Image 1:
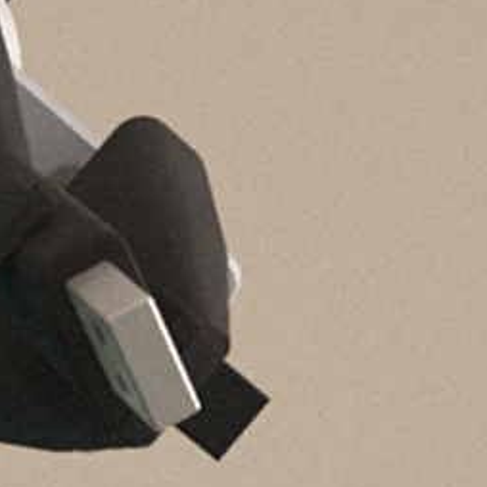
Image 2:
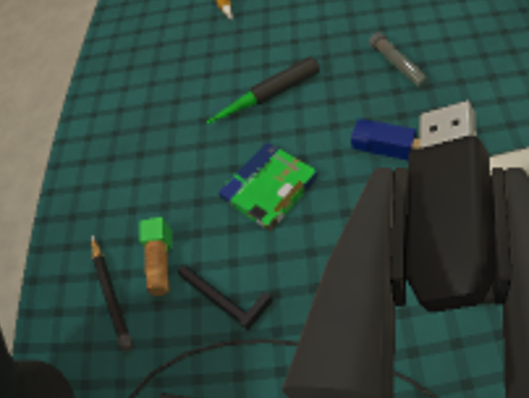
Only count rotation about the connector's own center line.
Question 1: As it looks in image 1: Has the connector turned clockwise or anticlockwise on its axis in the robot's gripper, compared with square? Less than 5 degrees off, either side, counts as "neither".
Clockwise
